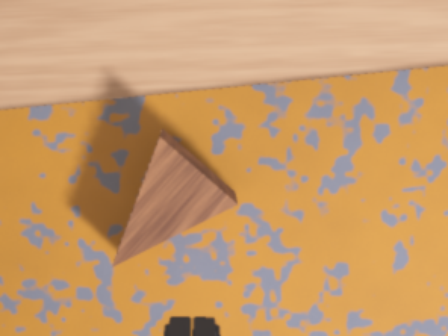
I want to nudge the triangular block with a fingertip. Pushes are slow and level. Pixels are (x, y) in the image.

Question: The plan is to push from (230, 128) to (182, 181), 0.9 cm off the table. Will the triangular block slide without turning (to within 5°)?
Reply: Yes
